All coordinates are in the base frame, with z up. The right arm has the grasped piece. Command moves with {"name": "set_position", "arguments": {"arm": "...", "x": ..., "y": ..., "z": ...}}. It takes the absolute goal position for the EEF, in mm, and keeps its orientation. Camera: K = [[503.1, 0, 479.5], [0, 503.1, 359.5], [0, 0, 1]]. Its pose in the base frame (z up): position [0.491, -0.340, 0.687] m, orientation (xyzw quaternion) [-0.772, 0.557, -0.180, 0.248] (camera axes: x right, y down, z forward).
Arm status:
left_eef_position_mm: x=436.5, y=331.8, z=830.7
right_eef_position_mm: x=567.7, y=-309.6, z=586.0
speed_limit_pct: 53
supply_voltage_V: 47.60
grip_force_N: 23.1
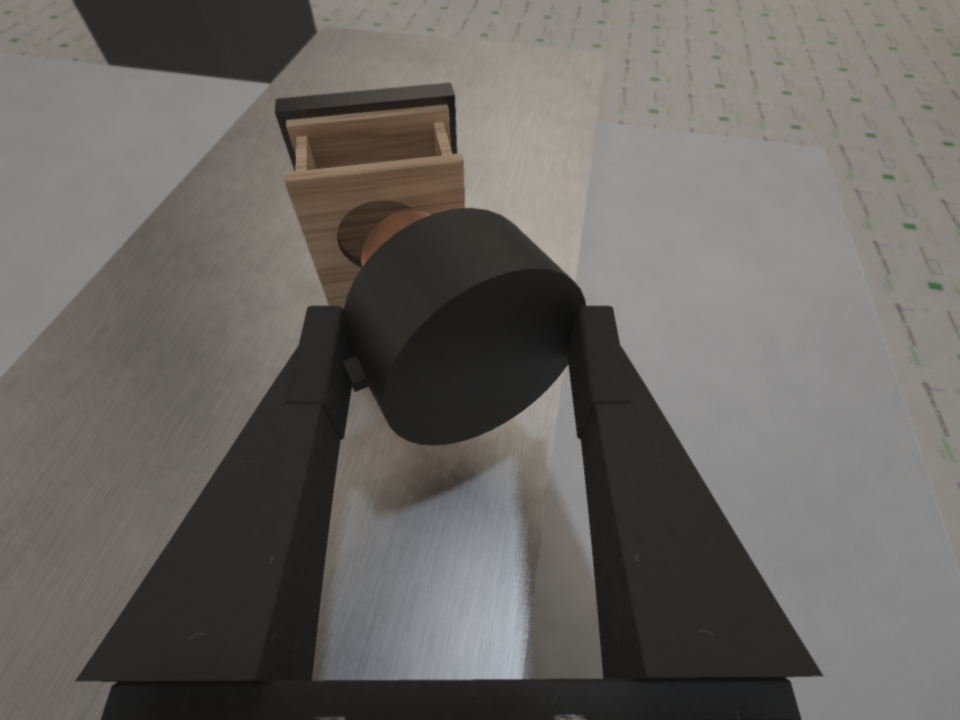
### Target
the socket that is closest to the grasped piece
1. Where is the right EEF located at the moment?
x=567.7, y=-309.6, z=586.0

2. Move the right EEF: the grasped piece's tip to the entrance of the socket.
{"name": "set_position", "arguments": {"arm": "right", "x": 570.3, "y": -301.8, "z": 586.4}}
